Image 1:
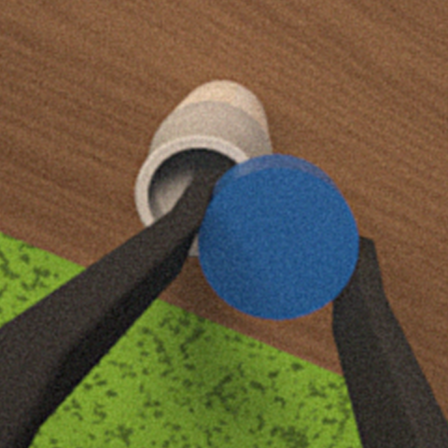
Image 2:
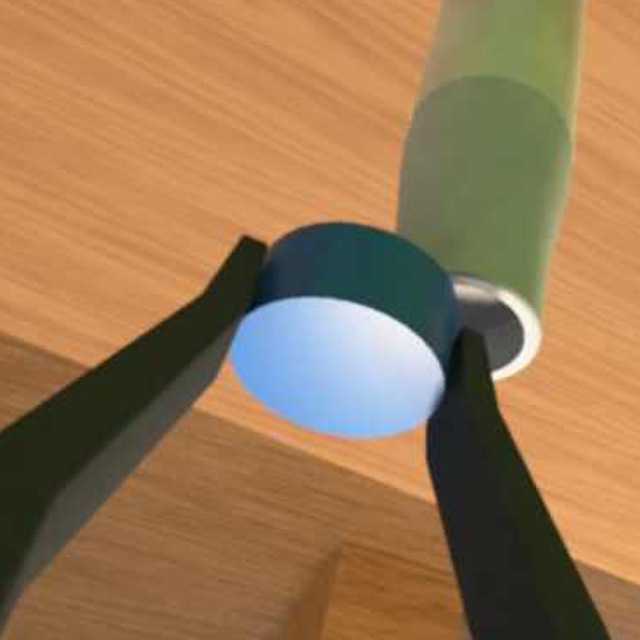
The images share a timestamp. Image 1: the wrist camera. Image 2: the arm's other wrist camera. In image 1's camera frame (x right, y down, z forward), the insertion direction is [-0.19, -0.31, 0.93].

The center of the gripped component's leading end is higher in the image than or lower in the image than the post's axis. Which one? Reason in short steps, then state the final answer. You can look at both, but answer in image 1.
Leading end at [277, 225], post at [201, 198]
Gap along the axis ≈ 0.2 mm
Pushed straight on, it lands at [276, 225]
Its miss has a component of 29.8 px down in the image
Scale that way ≈ 4.44 px/mm
Offset = 29.8 / 4.44 = 6.7 mm
=> Lower
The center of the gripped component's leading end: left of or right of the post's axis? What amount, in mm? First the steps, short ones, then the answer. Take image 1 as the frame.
Leading end at [277, 225], post at [201, 198]
Gap along the axis ≈ 0.2 mm
Pushed straight on, it lands at [276, 225]
Its miss has a component of 73.4 px right
Scale that way ≈ 4.67 px/mm
Offset = 73.4 / 4.67 = 15.7 mm
=> 15.7 mm right
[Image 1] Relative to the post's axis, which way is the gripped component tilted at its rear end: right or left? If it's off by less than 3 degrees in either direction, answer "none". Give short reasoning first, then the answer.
Leading end at [277, 225]
10 mm back along its center line: [278, 238]
If it were straight, that would be at [278, 238]
The difference has a component of 0.2 px right
At about 4.85 px/mm, that's 0.2 / 4.85 = 0.0 mm
Its rear end leans asin(0.0 / 10) = 0° that way
=> none
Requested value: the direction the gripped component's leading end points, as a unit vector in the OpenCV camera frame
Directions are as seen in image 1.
[-0.19, -0.31, 0.93]
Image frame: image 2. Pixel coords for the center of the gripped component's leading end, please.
[359, 297]
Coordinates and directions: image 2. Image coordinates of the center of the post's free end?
[457, 332]
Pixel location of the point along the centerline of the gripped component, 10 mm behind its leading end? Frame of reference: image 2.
[345, 343]
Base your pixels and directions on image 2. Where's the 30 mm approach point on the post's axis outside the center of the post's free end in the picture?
[431, 486]
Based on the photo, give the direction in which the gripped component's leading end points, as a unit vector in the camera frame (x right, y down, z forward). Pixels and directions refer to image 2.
[0.10, -0.76, 0.65]
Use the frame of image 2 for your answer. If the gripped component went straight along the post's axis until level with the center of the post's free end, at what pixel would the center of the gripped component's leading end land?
[359, 295]
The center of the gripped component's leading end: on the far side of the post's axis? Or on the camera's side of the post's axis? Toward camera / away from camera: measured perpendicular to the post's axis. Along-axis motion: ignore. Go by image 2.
Camera's side
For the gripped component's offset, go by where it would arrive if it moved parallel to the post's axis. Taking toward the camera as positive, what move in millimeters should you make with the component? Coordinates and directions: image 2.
-3.4 mm
